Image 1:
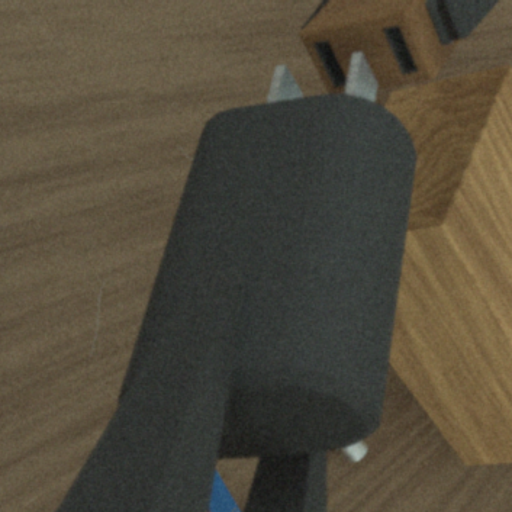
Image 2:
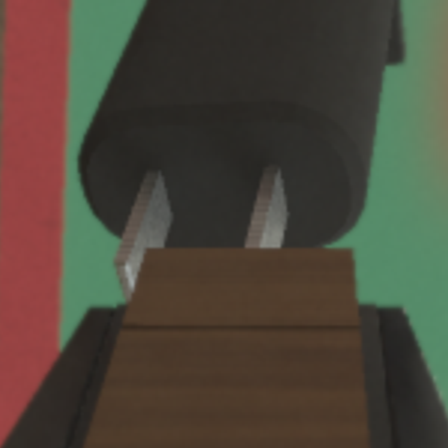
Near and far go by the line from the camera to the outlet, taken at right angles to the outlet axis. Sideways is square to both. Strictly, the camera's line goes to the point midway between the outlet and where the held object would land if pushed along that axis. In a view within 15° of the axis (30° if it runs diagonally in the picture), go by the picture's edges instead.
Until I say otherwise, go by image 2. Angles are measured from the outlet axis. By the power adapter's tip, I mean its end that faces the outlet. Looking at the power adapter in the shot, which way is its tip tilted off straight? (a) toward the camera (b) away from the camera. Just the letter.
b
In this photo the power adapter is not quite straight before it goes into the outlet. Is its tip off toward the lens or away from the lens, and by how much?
Away from the lens, 17°
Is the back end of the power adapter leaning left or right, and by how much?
Right, 4°
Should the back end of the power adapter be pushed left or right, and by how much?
Left, 4°
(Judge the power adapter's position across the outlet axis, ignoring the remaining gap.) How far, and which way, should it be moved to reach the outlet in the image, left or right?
6 mm right
